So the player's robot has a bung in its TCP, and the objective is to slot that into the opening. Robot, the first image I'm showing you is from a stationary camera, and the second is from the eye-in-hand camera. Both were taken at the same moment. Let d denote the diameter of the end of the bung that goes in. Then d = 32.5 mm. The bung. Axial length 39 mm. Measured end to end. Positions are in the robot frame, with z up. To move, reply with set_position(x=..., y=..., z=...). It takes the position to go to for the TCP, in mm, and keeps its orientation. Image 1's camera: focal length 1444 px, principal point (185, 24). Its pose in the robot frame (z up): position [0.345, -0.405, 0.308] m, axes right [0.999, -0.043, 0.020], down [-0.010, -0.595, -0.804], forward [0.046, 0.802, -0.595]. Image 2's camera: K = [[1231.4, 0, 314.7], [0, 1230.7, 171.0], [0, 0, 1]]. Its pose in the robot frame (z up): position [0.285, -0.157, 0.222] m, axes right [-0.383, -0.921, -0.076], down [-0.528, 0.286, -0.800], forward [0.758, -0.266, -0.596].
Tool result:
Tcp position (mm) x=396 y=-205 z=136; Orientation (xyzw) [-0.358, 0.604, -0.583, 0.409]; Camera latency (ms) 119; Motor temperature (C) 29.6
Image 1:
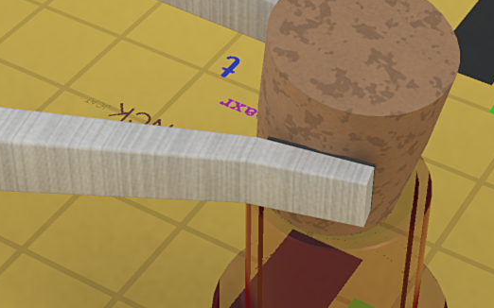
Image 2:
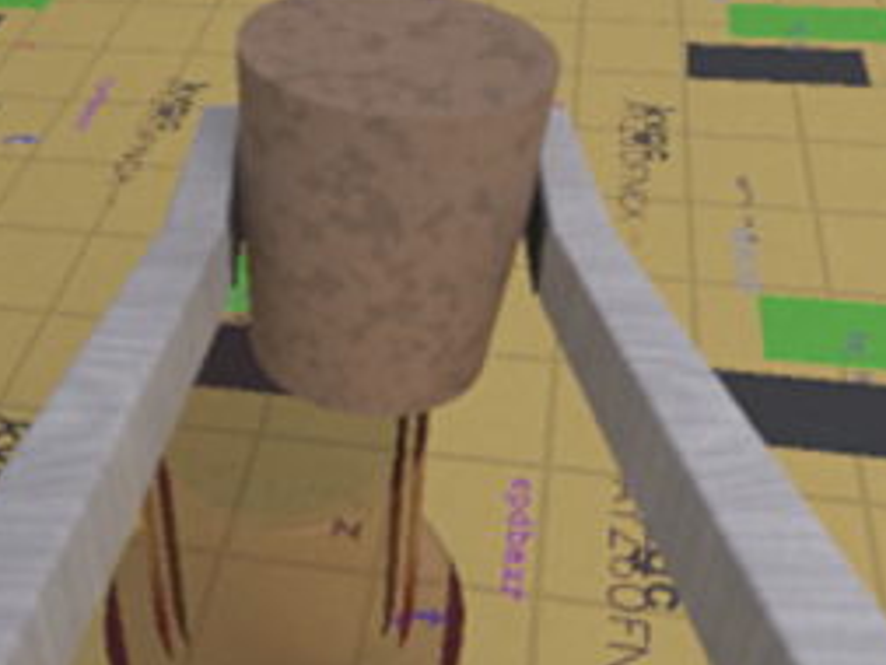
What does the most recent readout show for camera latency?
119 ms

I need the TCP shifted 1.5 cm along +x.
set_position(x=411, y=-205, z=136)
